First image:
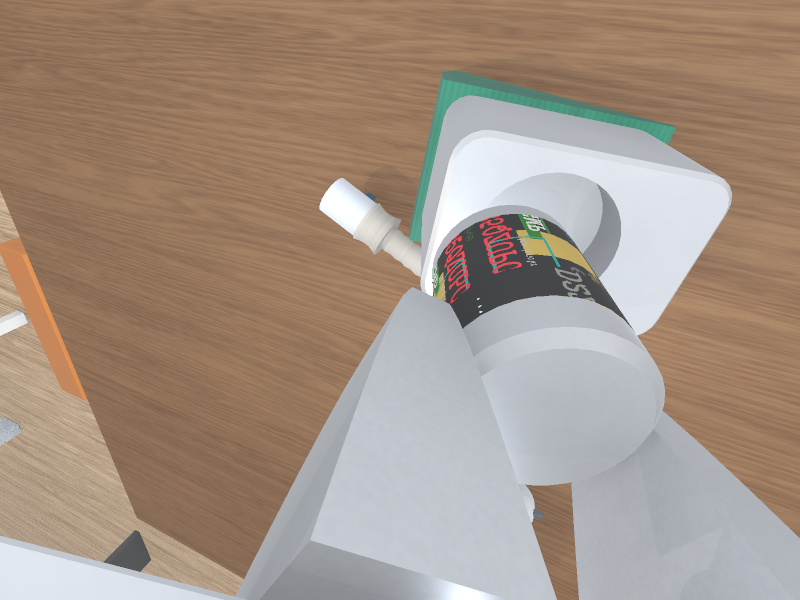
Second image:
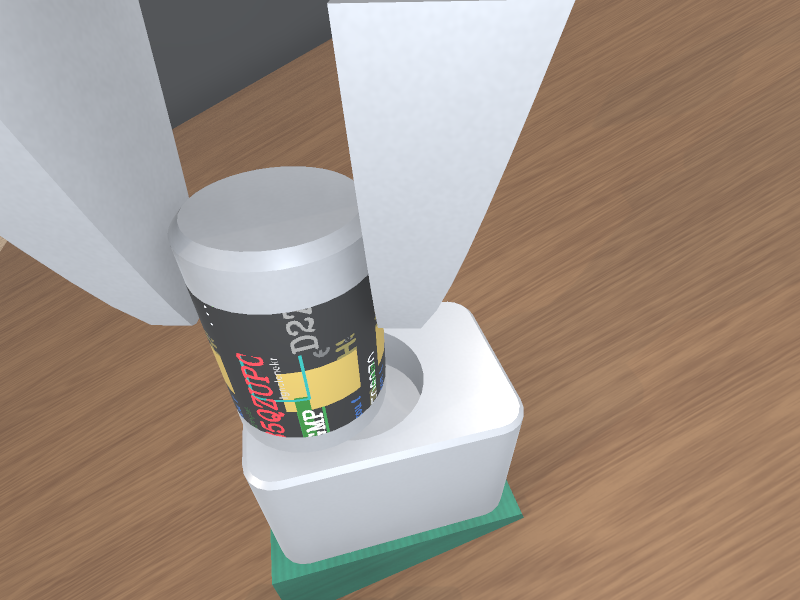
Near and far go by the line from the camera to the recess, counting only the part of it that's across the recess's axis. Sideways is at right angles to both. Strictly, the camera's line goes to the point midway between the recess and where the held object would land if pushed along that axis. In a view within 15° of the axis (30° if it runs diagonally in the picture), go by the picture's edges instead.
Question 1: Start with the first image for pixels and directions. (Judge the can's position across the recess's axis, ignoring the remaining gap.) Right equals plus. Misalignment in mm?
-11.2 mm
